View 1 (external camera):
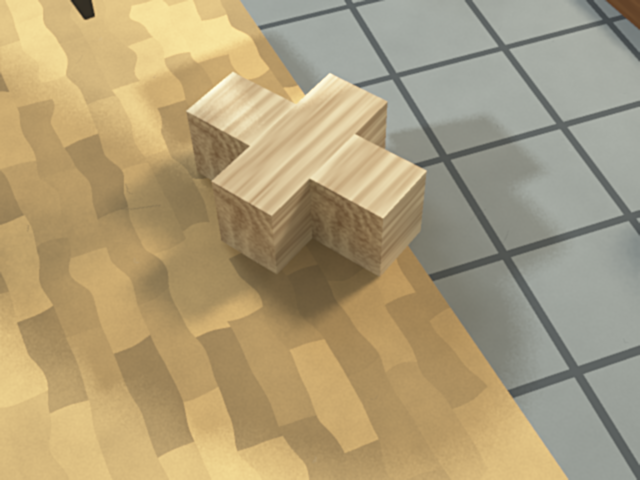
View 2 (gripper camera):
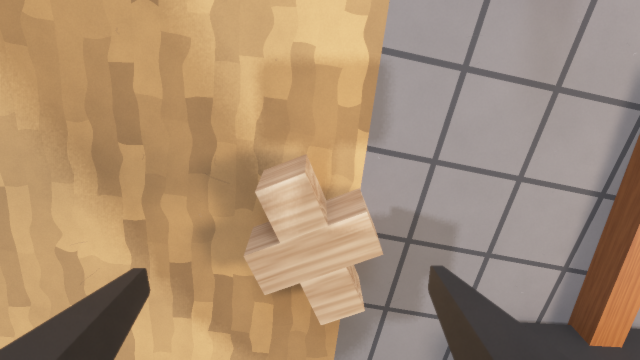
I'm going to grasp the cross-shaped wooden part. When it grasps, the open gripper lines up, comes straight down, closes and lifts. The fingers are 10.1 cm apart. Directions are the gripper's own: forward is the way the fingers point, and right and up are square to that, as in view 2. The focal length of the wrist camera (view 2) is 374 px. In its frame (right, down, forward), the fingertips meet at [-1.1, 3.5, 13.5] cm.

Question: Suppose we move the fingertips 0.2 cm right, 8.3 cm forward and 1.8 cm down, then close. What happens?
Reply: It's held firmly, and lifts cleanly.

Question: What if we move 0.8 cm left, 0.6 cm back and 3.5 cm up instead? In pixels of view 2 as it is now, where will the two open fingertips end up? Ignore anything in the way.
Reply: [96, 194] and [419, 192]

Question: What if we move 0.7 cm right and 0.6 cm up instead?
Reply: [164, 265] and [449, 263]

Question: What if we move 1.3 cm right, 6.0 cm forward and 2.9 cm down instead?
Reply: [228, 258] and [416, 256]

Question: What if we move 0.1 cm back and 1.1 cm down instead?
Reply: [151, 305] and [427, 303]

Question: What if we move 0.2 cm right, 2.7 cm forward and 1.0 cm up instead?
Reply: [176, 219] and [417, 217]

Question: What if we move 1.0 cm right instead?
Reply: [175, 279] and [455, 276]

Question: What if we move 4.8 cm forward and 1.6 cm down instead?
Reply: [194, 249] and [398, 247]

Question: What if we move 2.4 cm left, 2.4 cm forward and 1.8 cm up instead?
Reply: [106, 205] and [357, 203]
